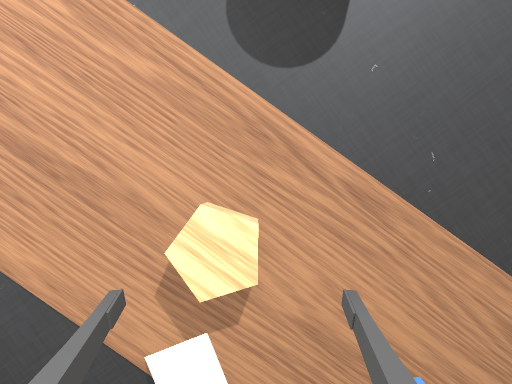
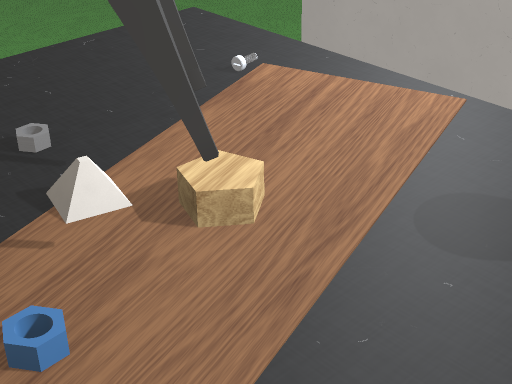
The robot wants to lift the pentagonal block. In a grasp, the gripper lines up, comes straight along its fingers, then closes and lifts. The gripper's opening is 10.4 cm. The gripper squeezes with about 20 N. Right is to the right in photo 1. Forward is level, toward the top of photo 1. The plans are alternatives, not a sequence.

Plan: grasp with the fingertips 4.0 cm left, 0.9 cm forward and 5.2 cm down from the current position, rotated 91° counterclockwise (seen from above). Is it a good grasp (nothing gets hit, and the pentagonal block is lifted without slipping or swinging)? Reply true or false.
false

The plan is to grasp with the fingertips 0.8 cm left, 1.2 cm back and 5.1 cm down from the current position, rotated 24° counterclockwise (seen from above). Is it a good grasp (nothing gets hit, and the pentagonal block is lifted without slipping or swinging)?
Yes
